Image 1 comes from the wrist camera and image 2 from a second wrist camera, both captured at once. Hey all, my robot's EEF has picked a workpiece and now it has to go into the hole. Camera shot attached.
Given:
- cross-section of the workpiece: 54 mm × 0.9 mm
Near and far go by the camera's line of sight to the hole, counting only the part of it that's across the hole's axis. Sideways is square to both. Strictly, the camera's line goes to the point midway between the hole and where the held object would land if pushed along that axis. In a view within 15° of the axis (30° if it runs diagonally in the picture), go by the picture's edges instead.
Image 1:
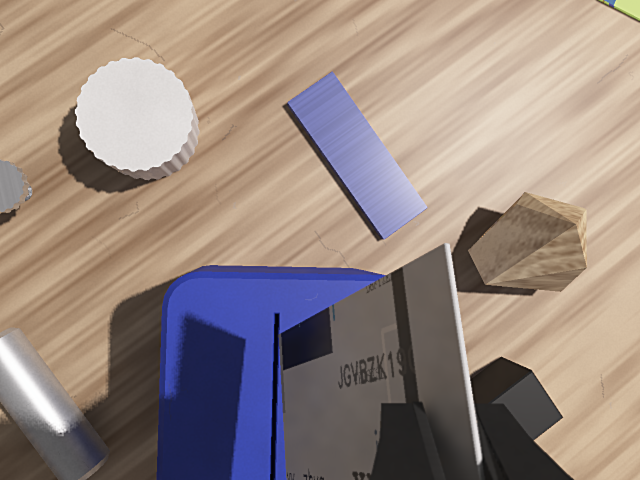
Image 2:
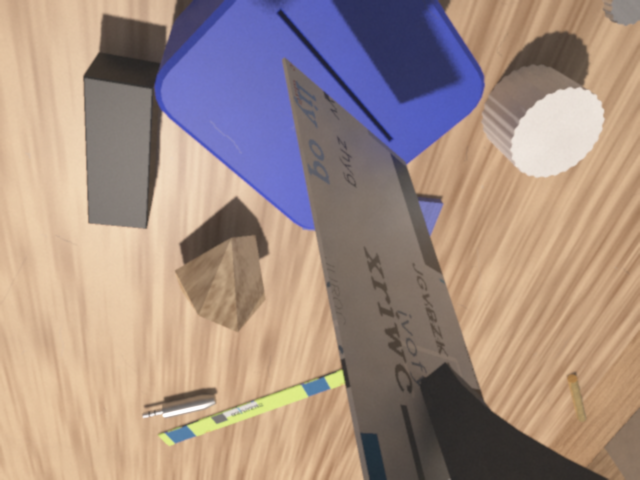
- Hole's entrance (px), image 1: [274, 400]
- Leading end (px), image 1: [285, 436]
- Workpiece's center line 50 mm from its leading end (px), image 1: [365, 433]
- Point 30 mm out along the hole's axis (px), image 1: [280, 431]
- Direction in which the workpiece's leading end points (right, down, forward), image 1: [-0.35, 0.32, 0.88]
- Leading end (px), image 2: [352, 117]
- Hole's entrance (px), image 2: [340, 81]
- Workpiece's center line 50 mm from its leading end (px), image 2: [401, 292]
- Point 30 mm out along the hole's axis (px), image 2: [363, 121]
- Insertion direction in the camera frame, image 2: [-0.16, -0.59, 0.79]
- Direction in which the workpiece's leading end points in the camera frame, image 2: [-0.17, -0.85, 0.50]
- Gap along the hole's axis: 28 mm
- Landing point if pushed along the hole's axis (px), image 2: [332, 80]
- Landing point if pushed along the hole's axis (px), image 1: [279, 407]

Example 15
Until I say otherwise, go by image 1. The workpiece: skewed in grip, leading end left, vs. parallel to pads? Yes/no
Yes

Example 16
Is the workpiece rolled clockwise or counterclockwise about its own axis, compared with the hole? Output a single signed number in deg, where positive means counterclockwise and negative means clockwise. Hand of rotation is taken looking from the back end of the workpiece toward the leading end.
1.5

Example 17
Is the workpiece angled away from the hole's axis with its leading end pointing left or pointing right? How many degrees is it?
Left, 17.2°

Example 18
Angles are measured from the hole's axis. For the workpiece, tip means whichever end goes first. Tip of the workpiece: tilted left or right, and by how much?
Left by 17.2°

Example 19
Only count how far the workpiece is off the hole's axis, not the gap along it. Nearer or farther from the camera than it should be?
farther

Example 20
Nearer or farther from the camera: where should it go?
nearer

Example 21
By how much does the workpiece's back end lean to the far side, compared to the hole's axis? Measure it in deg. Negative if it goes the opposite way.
-14.8

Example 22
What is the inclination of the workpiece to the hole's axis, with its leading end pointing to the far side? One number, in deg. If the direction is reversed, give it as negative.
14.8

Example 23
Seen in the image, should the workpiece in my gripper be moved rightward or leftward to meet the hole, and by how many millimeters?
Leftward, 1 mm

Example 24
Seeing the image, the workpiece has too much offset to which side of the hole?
The right

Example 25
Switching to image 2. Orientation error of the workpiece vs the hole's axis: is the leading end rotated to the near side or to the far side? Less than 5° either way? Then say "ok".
Near side

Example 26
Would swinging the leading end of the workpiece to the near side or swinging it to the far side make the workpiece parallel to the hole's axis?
Far side
